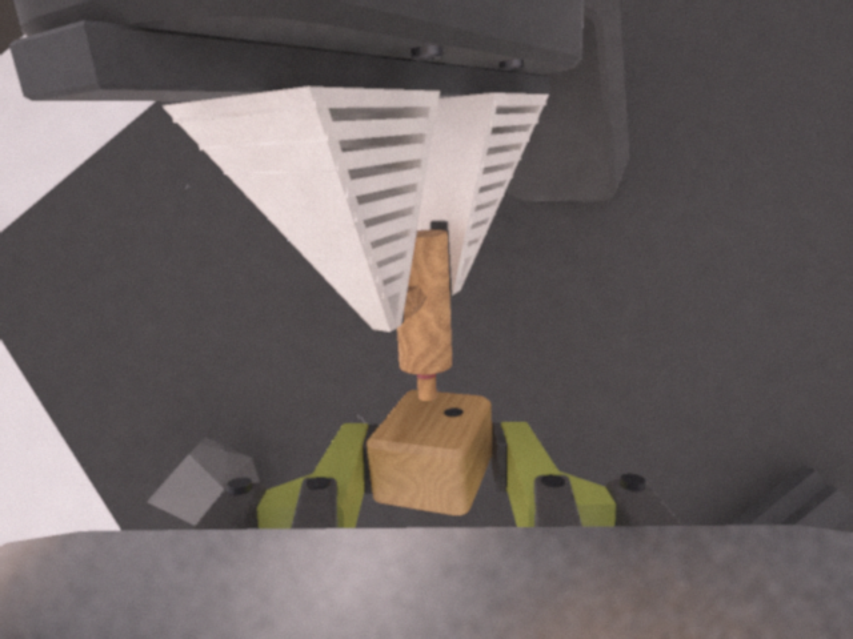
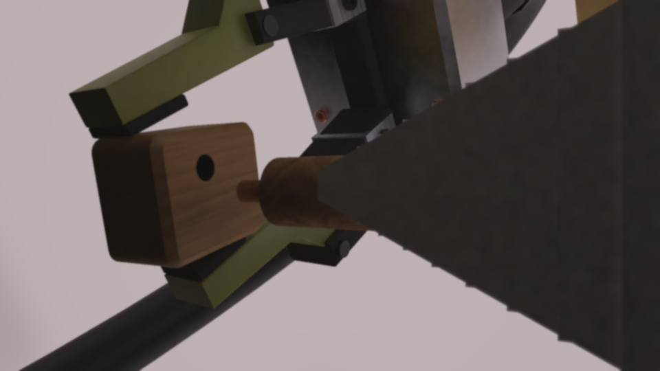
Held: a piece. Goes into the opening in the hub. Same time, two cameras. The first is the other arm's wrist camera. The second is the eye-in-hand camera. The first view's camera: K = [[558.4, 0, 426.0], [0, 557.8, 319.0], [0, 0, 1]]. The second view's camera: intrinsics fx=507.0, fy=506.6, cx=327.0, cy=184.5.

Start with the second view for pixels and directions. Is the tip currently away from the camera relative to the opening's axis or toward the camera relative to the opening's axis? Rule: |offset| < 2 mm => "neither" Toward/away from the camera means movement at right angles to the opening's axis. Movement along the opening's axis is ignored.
Away
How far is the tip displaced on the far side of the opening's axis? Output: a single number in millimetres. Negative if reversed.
+4.4
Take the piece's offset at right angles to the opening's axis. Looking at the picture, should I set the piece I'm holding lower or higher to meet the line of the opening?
higher
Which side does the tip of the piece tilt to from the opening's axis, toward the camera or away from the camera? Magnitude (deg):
Away, 3 deg
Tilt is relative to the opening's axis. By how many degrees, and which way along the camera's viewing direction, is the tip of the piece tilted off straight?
3° away from the camera
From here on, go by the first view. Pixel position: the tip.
(427, 397)
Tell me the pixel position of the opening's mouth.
(453, 412)
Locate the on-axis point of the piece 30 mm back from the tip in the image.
(421, 273)
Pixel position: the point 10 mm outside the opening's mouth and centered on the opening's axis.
(451, 374)
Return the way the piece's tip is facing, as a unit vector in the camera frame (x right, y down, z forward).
[0.05, 0.96, 0.29]
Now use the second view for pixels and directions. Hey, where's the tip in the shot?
(243, 191)
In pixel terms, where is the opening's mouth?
(205, 167)
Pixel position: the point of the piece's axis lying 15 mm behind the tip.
(311, 192)
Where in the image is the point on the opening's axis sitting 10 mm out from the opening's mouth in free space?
(249, 166)
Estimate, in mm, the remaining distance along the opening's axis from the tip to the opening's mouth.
5.3 mm
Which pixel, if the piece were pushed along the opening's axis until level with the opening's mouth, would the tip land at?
(221, 191)
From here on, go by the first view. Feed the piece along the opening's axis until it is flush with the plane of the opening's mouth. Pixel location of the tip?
(429, 417)
